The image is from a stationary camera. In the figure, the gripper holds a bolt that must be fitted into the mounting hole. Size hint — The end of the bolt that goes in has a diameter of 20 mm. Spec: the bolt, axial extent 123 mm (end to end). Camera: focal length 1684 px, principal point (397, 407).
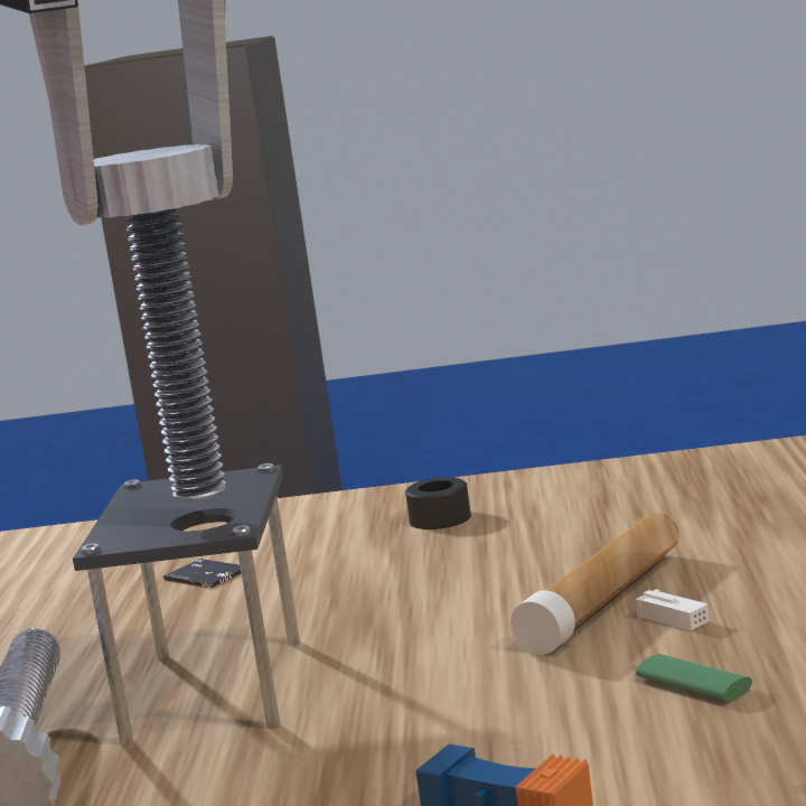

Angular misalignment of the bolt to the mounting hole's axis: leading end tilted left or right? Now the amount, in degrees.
0°

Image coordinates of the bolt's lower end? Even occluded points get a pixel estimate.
(199, 492)

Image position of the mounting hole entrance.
(204, 519)

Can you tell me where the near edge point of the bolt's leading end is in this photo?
(200, 499)

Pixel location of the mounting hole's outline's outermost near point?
(205, 527)

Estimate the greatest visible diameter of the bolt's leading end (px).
50 px

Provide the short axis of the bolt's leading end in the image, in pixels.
13 px

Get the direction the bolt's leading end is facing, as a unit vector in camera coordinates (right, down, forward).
[0.13, 0.96, 0.24]

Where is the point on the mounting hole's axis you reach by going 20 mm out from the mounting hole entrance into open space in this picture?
(195, 467)

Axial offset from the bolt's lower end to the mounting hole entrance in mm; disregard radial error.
10.2 mm

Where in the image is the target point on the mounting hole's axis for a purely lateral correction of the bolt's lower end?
(199, 492)

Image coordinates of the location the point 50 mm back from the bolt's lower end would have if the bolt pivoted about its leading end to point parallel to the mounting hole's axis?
(176, 359)

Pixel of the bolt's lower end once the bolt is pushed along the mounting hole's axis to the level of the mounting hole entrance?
(204, 519)
